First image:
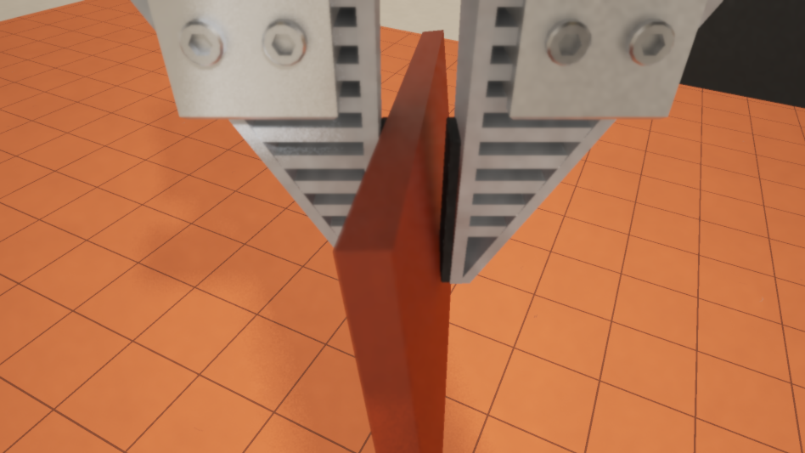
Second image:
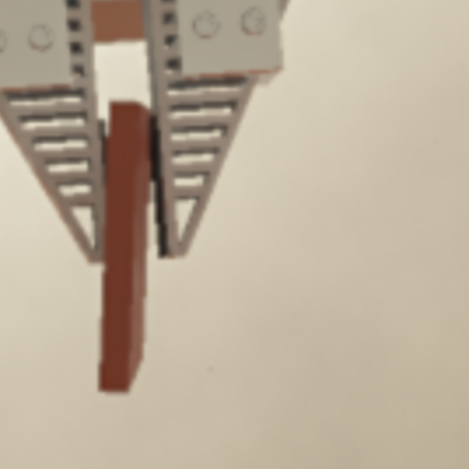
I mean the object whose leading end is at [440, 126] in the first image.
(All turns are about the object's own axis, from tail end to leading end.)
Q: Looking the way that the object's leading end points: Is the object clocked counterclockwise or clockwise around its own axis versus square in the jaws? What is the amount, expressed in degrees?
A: 7° counterclockwise

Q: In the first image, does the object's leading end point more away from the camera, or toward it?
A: Away

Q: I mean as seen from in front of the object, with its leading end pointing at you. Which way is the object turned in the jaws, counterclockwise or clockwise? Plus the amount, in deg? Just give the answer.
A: 7° clockwise
